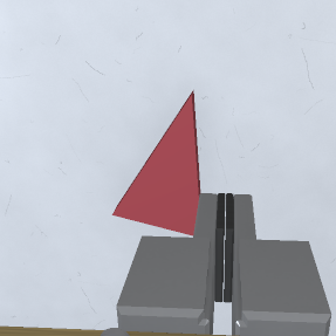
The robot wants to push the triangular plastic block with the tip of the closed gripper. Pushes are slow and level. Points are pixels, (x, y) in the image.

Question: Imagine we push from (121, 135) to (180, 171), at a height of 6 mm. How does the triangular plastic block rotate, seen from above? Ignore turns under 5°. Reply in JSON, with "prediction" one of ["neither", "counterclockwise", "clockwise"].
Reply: {"prediction": "clockwise"}
